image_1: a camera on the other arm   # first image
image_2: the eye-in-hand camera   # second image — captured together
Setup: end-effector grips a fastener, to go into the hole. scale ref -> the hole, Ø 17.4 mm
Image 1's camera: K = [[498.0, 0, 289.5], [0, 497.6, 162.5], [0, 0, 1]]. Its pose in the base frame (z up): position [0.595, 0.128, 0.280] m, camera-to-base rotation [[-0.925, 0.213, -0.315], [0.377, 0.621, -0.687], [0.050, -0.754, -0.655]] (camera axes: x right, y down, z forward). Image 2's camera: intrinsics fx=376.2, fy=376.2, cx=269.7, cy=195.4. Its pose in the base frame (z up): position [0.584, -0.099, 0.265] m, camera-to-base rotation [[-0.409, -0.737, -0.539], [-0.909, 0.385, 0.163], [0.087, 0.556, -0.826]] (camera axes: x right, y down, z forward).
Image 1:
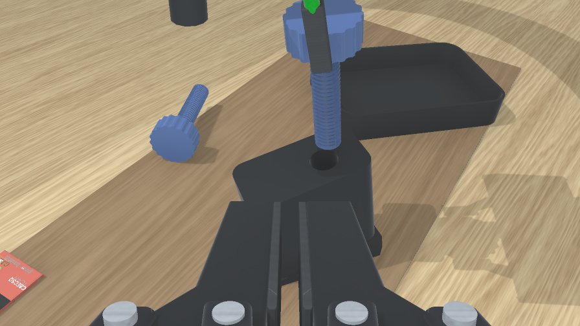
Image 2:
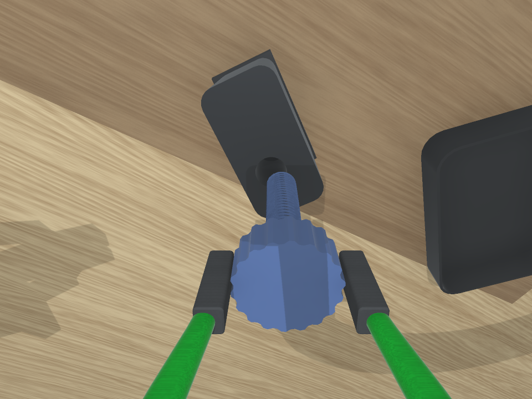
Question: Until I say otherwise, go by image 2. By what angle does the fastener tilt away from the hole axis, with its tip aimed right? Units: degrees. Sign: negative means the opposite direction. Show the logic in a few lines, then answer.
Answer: Tip at [281, 184]
50 mm back along its center line: [284, 235]
If it were straight, that would be at [284, 229]
The difference has a component of 0.6 px left
At about 2.44 px/mm, that's 0.6 / 2.44 = 0.2 mm
Its rear end leans asin(0.2 / 50) = 0° that way
So: 0
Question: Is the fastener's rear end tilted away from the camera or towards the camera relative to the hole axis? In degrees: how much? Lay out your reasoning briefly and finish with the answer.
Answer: If it were straight, the fastener would be seen about 21° from end-on
It's seen about 25° from end-on
Its rear end leans 25 - 21 = 4° away from the camera, so its tip points towards the camera
So: 4 degrees away
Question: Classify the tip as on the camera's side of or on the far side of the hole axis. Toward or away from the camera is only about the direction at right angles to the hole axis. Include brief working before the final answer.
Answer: Image 2: tip at [281, 184], hole at [271, 172]
Image 1: tip at [328, 141], hole at [323, 159]
Let g be the gap along the axis, d the offset away from image 2's camera, and s the offset to the right in image 2
s ≈ 5.3 mm
In image 2 it looks 6.6 mm out along the axis: 0.33 g + 0.94 d - 0.04 s = 6.6
In image 1 it looks 10.5 mm out along the axis: 0.7 g - 0.03 d + 0.71 s = 10.5
Solving: g = 9.8 mm, d = 3.8 mm
So: Far side
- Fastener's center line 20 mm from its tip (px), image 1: [327, 115]
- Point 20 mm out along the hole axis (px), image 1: [320, 135]
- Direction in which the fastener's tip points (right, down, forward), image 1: [0.08, 0.69, 0.71]
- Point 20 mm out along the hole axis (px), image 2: [271, 185]
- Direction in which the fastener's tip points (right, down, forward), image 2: [0.00, -0.45, 0.90]
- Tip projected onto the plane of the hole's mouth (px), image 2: [281, 178]
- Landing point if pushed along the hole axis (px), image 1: [329, 153]
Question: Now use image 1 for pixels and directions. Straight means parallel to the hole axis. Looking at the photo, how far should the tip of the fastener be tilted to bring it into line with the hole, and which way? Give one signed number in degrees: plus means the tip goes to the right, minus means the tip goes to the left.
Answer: 4°
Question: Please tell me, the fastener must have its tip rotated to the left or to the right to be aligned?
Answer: To the right.
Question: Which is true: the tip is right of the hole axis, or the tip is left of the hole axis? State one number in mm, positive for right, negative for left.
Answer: +4.0
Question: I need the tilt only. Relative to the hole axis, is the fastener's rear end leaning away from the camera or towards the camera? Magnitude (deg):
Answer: 0 degrees
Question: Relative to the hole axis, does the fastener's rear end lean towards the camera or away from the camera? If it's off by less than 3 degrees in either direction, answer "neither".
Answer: neither
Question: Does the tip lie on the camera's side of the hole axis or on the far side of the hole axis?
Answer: Far side
